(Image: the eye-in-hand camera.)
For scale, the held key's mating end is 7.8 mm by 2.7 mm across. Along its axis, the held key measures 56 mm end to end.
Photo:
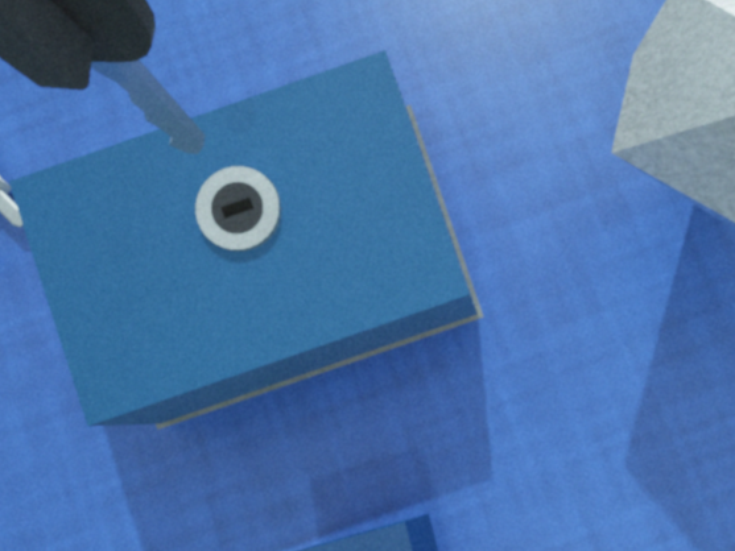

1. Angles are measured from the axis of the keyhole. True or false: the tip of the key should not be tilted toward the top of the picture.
False
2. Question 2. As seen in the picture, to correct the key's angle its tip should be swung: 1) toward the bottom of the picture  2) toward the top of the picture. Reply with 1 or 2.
2
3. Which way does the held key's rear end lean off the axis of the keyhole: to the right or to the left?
left
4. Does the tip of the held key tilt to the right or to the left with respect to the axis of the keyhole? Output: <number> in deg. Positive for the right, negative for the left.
+1.7
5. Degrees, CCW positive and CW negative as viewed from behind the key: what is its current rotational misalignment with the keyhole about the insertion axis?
-22.8°
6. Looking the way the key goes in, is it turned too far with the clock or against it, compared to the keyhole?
With it
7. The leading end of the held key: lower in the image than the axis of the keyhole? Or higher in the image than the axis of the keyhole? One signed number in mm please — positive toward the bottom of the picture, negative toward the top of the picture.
-4.6
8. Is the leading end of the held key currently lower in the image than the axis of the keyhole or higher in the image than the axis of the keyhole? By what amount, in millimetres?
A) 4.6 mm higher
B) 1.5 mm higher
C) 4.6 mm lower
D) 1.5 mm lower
A
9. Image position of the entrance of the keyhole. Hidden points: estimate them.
(237, 207)
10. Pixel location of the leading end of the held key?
(194, 148)
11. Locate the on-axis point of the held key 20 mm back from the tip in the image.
(137, 87)
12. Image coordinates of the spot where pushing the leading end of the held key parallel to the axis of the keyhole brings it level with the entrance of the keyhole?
(246, 190)
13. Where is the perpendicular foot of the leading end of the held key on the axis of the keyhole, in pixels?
(183, 169)
